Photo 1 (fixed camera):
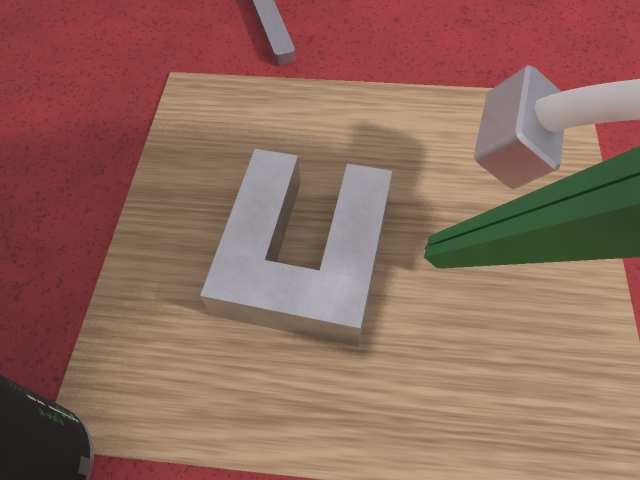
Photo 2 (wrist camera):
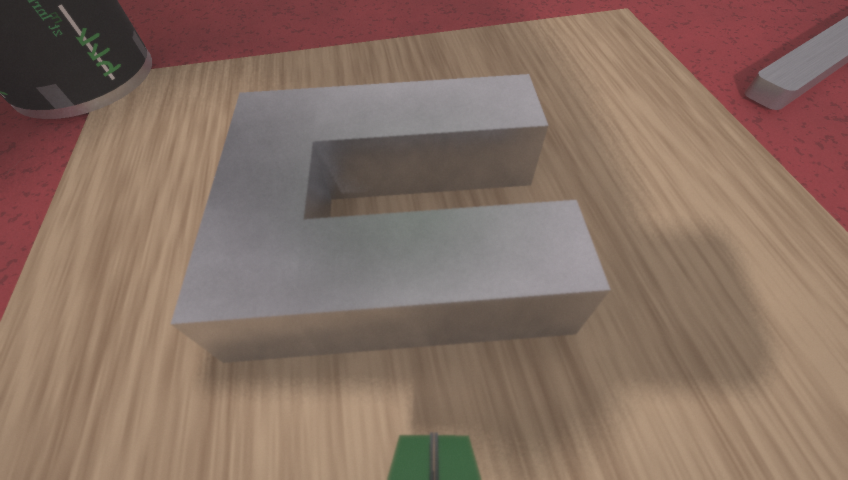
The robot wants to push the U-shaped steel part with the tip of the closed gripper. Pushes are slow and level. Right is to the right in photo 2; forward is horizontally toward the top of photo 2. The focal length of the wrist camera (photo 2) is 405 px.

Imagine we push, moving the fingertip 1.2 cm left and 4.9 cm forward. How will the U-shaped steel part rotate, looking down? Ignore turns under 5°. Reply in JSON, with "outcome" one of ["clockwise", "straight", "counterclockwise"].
{"outcome": "straight"}

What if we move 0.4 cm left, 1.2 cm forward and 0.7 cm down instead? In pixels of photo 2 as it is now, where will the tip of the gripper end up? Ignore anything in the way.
[416, 406]

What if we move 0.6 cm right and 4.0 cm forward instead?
[454, 294]

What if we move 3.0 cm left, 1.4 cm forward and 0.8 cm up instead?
[302, 385]

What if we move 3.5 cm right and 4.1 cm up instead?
[685, 419]
